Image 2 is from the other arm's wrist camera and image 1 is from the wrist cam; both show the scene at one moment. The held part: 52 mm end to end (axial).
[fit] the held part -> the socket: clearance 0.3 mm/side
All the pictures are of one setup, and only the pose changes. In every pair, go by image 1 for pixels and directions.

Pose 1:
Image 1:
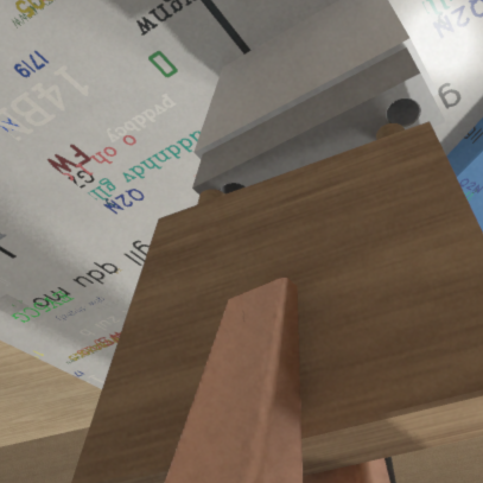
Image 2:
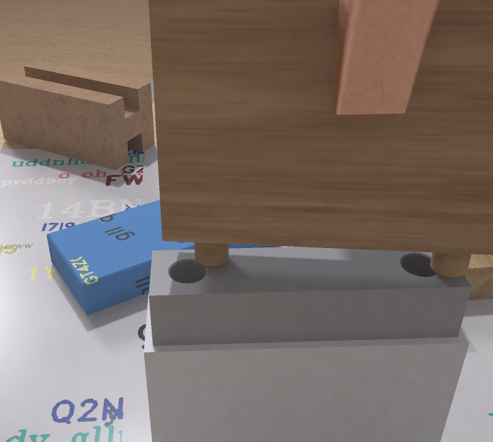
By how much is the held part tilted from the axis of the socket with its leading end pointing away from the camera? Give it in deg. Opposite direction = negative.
-2.0
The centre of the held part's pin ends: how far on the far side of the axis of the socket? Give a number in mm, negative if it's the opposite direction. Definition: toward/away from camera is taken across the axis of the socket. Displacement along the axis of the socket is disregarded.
2.6

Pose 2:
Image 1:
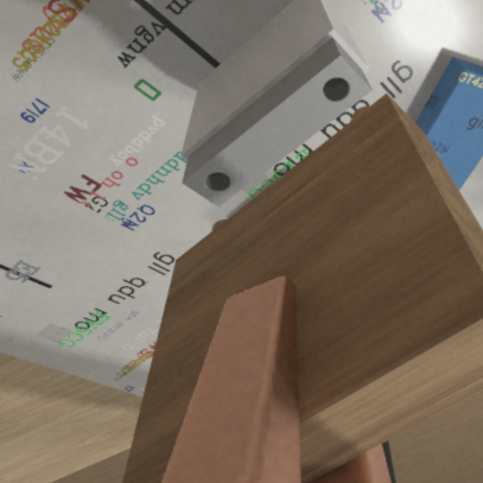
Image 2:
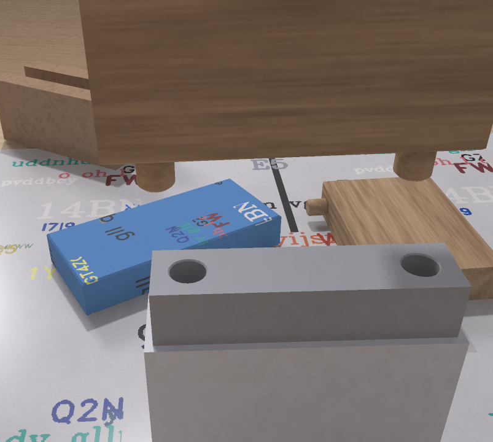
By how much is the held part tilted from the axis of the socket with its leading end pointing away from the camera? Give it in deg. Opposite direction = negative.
1.7
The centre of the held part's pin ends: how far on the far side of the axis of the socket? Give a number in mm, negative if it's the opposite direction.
-3.3

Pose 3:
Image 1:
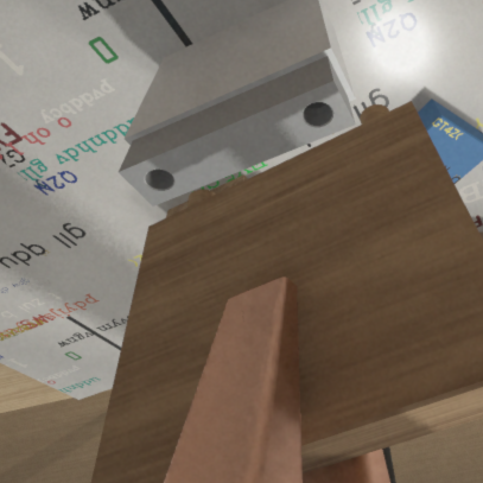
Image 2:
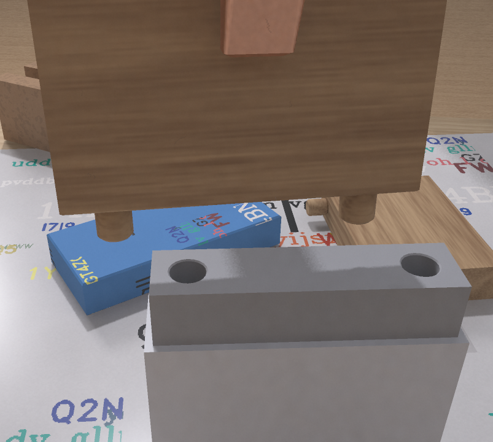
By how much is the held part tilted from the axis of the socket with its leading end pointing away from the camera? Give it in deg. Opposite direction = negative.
-4.4
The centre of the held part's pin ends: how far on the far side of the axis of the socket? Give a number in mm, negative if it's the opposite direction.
-6.0

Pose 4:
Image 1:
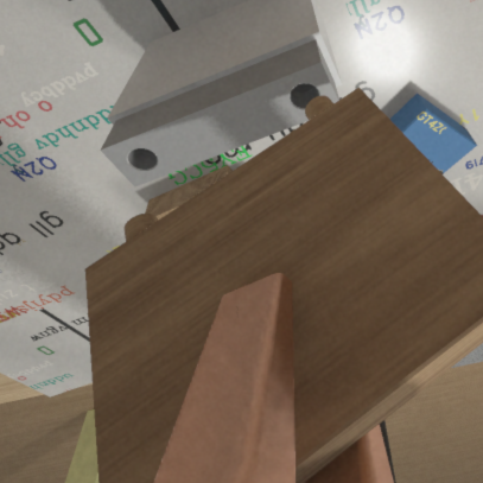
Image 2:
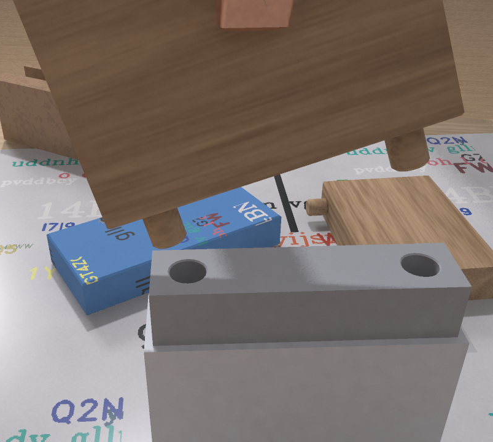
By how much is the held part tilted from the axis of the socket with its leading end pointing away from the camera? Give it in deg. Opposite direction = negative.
-1.2
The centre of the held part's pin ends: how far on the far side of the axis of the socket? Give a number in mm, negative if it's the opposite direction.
-2.2

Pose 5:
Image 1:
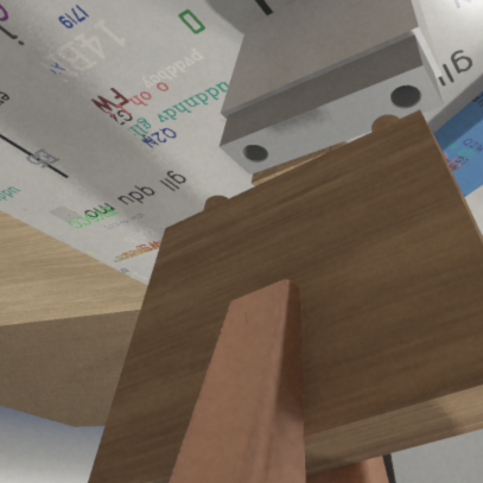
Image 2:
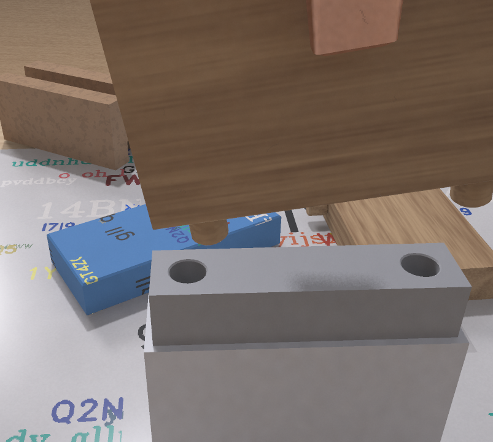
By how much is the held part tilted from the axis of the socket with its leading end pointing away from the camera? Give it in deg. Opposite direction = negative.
8.4
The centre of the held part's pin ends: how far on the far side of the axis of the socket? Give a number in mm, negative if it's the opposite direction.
-1.7
